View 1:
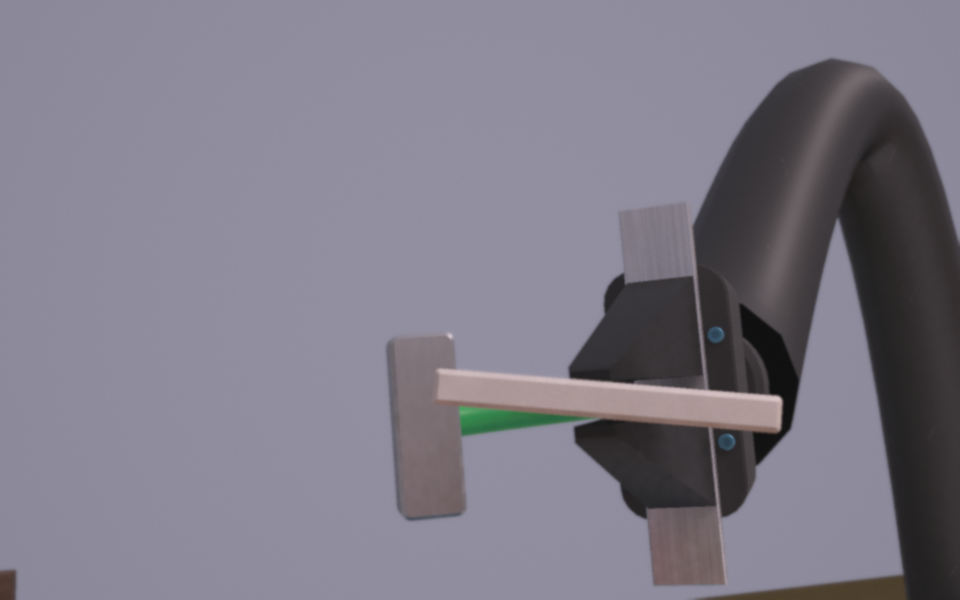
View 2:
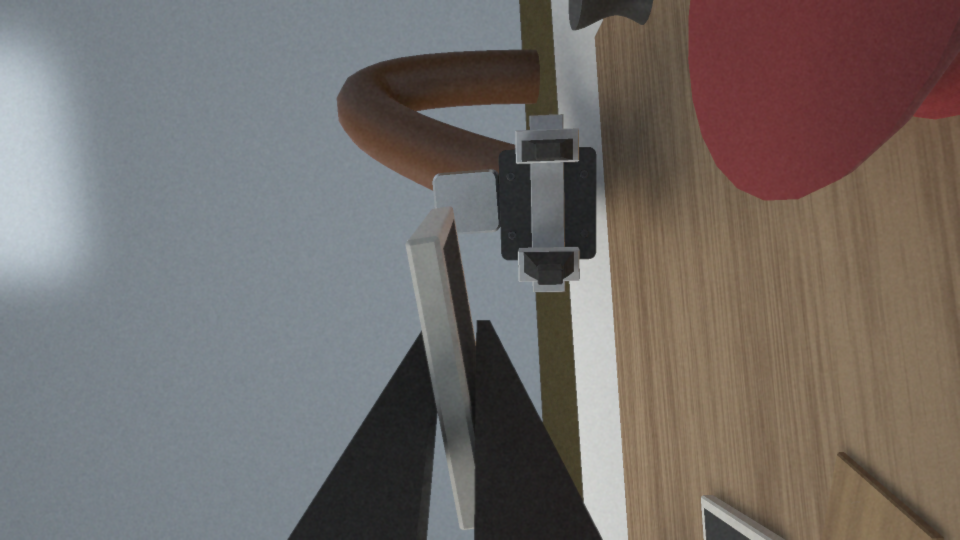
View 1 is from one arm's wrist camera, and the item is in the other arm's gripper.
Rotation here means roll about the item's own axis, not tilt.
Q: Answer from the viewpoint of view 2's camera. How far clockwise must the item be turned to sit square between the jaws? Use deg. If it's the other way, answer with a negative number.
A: 9
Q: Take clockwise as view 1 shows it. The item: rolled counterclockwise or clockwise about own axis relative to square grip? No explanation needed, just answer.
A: Clockwise
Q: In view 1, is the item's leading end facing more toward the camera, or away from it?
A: Toward
